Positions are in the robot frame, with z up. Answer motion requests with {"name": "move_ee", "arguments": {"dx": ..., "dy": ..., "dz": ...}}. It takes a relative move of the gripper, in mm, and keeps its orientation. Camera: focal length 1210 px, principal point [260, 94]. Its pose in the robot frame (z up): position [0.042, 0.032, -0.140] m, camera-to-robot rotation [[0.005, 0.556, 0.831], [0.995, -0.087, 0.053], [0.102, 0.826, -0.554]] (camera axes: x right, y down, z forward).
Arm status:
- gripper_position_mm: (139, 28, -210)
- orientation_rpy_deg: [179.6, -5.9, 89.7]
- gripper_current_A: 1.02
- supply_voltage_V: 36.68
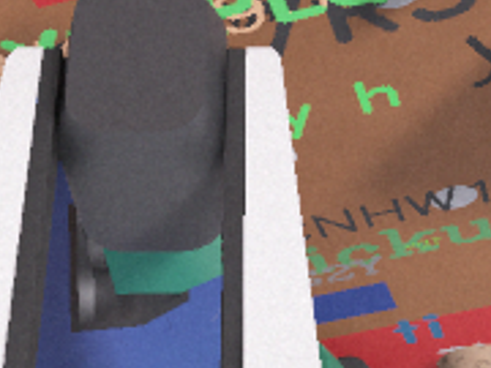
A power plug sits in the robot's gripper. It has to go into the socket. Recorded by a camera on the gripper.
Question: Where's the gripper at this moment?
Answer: (139, 28, -210)
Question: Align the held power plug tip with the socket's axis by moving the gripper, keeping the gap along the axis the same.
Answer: {"name": "move_ee", "arguments": {"dx": 0, "dy": -6, "dz": -1}}
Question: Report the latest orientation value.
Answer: [179.6, -5.9, 89.7]
